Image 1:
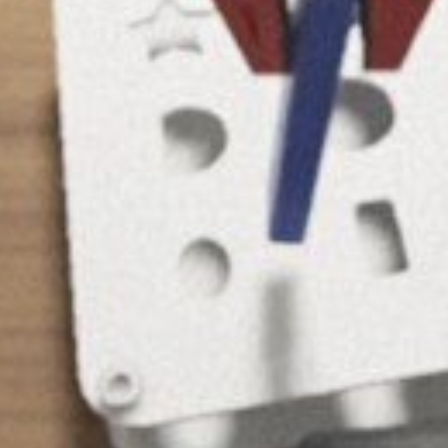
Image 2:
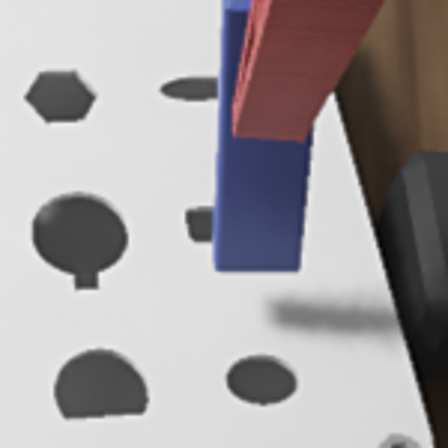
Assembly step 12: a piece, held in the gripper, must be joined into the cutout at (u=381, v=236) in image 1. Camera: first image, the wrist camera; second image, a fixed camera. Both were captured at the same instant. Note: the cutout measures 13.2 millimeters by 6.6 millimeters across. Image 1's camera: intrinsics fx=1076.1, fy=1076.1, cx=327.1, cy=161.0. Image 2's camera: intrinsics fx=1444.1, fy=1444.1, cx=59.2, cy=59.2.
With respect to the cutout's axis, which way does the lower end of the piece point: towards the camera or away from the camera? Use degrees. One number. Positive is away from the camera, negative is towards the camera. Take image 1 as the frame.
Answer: -6
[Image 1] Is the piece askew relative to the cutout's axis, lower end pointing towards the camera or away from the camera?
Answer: towards
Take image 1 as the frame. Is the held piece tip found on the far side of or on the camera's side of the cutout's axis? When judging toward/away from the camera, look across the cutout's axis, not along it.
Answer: camera's side
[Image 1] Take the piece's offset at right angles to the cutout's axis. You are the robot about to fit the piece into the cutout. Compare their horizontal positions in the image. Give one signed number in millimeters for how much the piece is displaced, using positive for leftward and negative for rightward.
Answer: +13.6 mm
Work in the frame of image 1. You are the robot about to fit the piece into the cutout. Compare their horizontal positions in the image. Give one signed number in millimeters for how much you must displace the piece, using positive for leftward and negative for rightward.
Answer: -13.6 mm
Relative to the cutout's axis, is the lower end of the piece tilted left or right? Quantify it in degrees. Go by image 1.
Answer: 9° left
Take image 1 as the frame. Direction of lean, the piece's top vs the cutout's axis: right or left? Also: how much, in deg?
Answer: 9° right
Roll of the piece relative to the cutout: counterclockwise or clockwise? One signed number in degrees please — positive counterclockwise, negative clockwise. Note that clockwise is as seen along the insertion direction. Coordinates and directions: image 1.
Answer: -9
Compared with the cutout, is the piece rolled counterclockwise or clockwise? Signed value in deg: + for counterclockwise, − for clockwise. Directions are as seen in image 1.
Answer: -9
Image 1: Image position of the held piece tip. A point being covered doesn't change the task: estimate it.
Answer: (285, 212)
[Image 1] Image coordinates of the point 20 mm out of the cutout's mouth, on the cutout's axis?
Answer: (385, 163)
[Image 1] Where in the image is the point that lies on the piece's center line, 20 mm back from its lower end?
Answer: (302, 117)
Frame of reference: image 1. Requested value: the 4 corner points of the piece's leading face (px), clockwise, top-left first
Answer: (271, 182), (299, 183), (299, 244), (271, 243)
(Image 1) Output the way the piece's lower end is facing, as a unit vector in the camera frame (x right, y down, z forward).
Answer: [-0.14, 0.63, 0.77]
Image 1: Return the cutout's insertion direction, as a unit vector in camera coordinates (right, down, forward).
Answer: [0.02, 0.54, 0.84]
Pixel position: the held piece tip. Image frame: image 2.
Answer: (256, 261)
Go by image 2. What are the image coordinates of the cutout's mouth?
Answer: (229, 223)
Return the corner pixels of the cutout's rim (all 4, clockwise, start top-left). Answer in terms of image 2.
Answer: (182, 207), (267, 202), (275, 238), (189, 244)
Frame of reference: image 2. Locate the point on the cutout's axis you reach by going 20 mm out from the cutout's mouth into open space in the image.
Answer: (248, 146)
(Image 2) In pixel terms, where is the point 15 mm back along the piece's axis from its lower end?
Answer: (260, 188)
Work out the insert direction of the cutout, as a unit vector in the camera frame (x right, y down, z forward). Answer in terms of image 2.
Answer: [-0.05, 0.63, 0.77]
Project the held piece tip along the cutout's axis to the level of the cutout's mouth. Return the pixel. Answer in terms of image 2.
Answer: (244, 302)
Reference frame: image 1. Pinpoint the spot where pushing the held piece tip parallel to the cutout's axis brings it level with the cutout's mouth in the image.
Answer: (289, 251)
